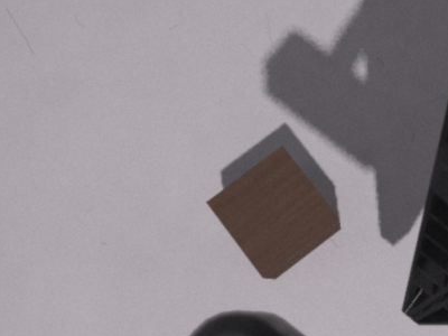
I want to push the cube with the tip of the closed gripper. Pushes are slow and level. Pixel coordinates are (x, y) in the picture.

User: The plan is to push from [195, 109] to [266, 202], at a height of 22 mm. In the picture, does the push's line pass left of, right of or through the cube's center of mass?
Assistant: Through it

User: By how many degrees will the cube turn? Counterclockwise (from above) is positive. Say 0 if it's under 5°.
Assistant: 0
